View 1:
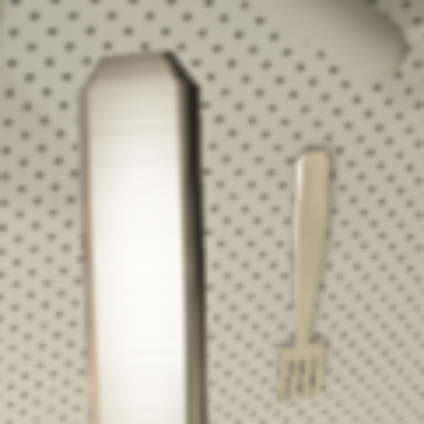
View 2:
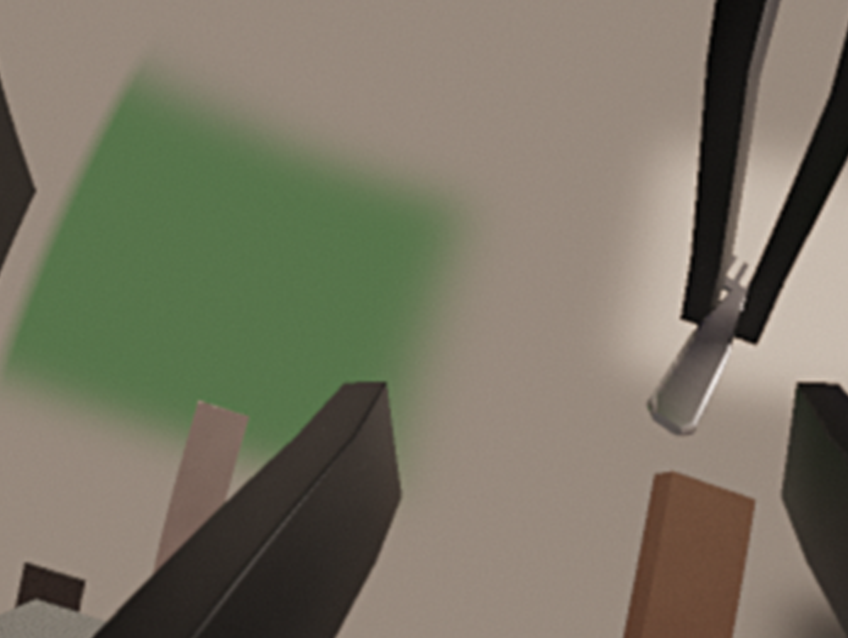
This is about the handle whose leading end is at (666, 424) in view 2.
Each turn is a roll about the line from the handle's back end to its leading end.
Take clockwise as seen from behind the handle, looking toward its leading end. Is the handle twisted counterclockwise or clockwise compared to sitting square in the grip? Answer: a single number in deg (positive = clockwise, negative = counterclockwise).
-17.3
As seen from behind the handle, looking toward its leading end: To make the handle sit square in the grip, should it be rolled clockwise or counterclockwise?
Clockwise
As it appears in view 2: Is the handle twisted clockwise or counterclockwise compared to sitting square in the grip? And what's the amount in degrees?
Clockwise, 17.3°
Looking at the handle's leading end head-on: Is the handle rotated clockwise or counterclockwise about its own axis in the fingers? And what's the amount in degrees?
Clockwise, 17.3°
